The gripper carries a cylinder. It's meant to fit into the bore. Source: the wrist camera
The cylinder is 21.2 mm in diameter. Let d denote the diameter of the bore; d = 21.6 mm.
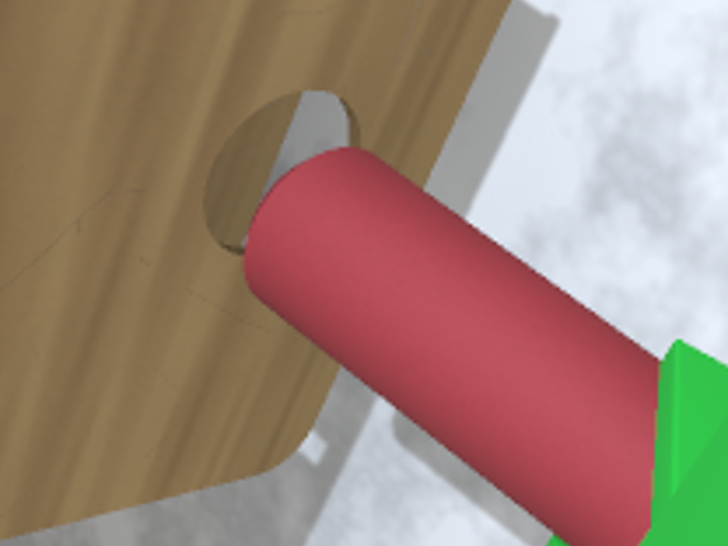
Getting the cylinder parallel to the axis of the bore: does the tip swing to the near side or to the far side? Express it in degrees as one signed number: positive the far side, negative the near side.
0
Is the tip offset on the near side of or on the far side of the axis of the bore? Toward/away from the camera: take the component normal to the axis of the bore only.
Far side
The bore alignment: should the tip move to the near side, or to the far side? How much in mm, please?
Near side, 2.8 mm
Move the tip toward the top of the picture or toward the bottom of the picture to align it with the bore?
Up
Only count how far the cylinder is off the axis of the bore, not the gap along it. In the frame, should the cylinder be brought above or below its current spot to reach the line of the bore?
Above
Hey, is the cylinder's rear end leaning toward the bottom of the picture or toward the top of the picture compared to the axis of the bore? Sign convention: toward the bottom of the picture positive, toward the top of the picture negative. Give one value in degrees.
-2
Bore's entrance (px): [286, 176]
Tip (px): [308, 220]
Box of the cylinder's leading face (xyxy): [246, 154, 364, 284]
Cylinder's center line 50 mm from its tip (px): [645, 474]
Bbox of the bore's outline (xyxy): [203, 90, 360, 256]
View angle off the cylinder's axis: 54°
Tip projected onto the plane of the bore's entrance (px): [285, 202]
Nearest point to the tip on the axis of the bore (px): [309, 195]
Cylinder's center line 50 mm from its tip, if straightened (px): [634, 487]
